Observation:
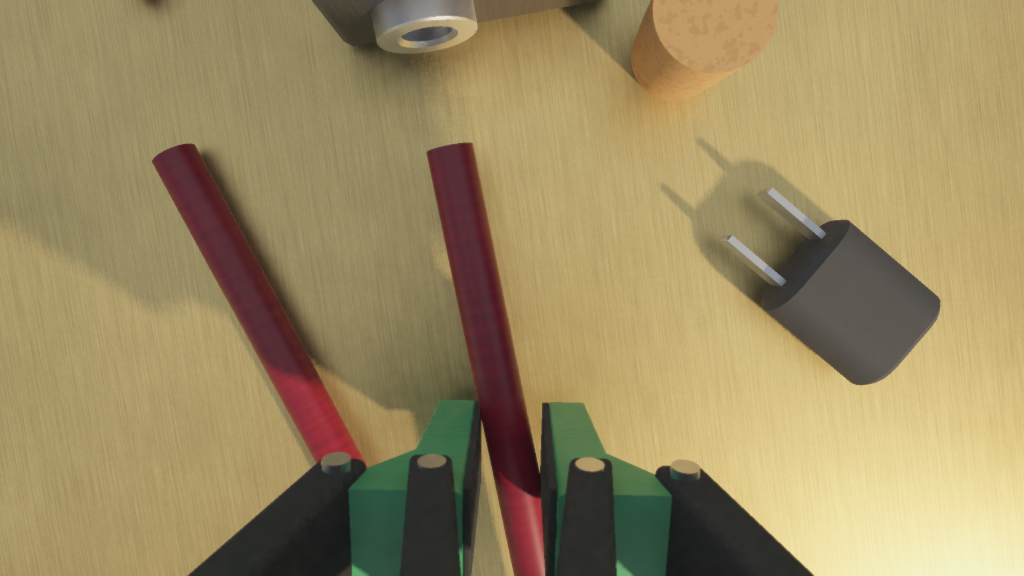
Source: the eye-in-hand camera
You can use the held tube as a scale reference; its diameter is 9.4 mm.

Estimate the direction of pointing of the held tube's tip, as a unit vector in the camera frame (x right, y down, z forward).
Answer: [-0.20, -0.98, -0.07]
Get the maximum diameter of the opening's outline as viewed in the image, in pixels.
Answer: 52 px
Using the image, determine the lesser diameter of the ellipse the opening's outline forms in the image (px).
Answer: 16 px
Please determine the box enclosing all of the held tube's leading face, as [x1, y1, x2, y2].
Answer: [426, 142, 473, 153]
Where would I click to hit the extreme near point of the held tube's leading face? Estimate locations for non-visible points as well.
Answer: [449, 144]
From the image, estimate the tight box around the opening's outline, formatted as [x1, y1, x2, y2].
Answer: [402, 28, 453, 46]
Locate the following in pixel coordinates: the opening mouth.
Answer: [427, 37]
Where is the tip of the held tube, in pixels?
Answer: [449, 148]
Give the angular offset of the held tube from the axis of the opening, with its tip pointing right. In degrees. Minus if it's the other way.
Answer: -1
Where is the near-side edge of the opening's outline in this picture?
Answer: [426, 29]
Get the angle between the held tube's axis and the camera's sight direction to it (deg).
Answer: 82°
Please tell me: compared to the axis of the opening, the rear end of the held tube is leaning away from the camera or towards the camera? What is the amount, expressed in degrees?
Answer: Away, 1°
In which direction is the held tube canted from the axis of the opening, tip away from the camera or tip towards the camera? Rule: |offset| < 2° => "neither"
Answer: neither
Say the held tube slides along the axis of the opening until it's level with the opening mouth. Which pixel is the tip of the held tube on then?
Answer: [429, 39]
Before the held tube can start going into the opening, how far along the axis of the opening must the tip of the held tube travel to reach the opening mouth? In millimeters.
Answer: 21.2 mm
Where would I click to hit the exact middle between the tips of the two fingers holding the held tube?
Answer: [511, 441]
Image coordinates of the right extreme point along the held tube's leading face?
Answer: [473, 143]
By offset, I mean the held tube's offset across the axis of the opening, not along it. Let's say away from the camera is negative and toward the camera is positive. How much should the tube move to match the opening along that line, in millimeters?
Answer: +1.4 mm
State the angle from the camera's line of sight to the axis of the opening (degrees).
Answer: 73°
